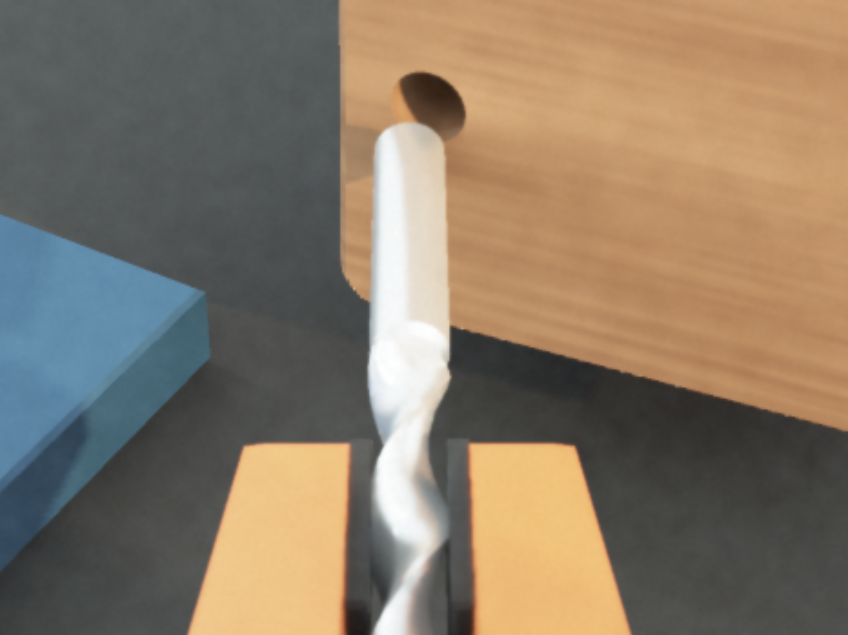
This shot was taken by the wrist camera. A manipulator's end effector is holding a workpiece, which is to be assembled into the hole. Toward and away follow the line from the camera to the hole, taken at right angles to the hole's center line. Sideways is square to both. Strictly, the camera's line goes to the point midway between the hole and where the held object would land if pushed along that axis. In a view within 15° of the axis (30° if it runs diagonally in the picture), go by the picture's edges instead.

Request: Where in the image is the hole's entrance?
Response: (428, 108)
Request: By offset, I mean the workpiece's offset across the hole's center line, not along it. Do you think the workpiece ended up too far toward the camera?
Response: No
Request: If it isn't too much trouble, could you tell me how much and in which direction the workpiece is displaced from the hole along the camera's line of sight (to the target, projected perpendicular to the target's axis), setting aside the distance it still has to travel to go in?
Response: 3 mm away from the camera
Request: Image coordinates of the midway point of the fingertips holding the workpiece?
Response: (409, 477)
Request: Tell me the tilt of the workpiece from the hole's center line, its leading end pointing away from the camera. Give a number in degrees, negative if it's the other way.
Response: 11
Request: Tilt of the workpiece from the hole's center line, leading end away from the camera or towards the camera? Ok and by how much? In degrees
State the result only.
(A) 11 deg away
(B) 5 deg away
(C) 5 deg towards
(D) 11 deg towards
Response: A
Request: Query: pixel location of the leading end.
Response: (409, 148)
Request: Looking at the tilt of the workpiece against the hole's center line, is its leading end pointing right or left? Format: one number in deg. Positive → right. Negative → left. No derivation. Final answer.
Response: -18
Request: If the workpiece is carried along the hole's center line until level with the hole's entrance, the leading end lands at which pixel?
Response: (420, 133)
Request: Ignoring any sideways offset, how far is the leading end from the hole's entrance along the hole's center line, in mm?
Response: 3 mm
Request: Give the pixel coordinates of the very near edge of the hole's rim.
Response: (446, 80)
